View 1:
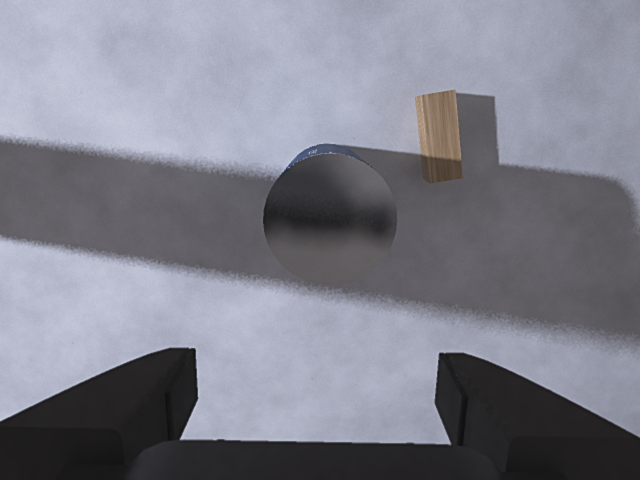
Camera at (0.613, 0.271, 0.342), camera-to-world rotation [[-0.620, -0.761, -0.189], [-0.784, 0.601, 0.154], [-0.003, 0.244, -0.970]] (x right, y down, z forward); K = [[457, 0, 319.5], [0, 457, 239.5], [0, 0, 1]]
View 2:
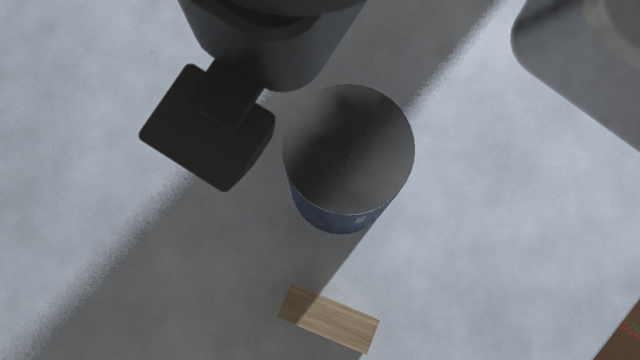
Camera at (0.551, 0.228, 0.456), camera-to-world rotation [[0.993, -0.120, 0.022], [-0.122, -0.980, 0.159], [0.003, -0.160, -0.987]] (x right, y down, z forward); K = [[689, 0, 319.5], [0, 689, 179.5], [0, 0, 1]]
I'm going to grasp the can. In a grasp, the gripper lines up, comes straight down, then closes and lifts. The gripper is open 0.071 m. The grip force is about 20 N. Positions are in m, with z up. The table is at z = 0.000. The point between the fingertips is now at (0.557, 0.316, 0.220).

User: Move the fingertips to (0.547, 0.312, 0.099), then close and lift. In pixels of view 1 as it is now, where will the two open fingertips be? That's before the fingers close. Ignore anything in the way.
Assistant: (272, 267) and (399, 269)

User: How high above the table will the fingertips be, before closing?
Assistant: 0.099 m

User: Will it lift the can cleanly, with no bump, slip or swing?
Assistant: No
